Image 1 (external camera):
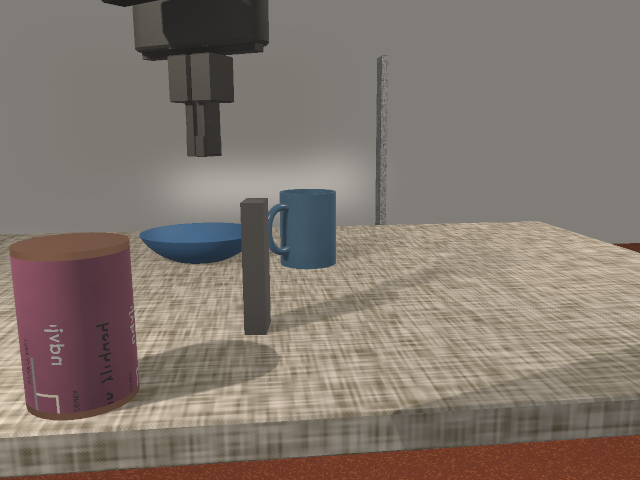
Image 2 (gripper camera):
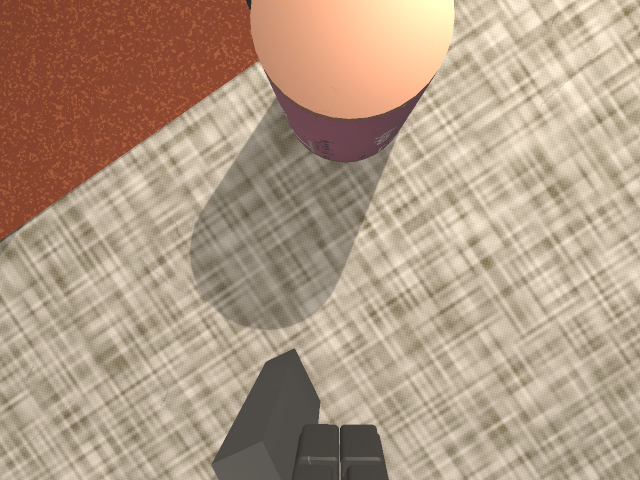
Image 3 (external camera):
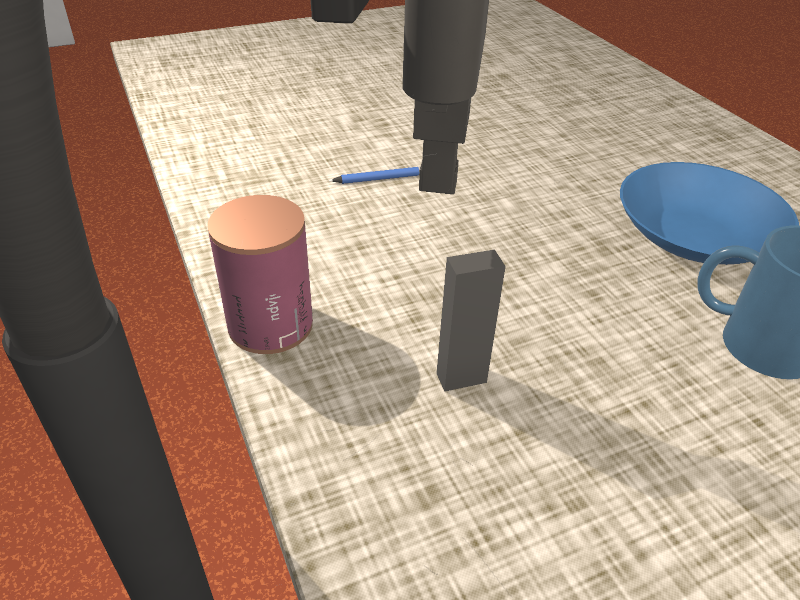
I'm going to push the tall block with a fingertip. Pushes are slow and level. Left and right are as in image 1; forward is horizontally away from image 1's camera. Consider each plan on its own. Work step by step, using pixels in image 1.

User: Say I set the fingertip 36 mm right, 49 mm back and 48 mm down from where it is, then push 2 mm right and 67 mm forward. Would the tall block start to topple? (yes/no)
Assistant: Center of mass: (256, 265)
Path: (240, 220) to (252, 208)
The push is 113 mm up, and the edge of the base is 18 mm past the center of mass.
Tipping takes table friction over about 0.2, and most tables have more.
Answer: yes

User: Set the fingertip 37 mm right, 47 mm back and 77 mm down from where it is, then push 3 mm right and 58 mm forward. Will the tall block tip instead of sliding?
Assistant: Center of mass: (256, 265)
Path: (243, 254) to (255, 241)
The push is 85 mm up, and the edge of the base is 18 mm past the center of mass.
Tipping takes table friction over about 0.2, and most tables have more.
Answer: Yes

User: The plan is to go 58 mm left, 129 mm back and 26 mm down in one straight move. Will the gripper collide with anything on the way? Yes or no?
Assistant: Path of the gripper's tip: (204, 156) to (78, 205)
Height above the table: 162 mm to 135 mm
Nothing is in the way.
Answer: No

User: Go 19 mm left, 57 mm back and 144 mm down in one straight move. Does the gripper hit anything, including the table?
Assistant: Path of the gripper's tip: (204, 156) to (175, 338)
Height above the table: 162 mm to 18 mm
Nothing is in the way.
Answer: No.

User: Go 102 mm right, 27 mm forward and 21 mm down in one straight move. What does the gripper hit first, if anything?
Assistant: Path of the gripper's tip: (204, 156) to (323, 177)
Height above the table: 162 mm to 140 mm
Nothing is in the way.
Answer: Nothing
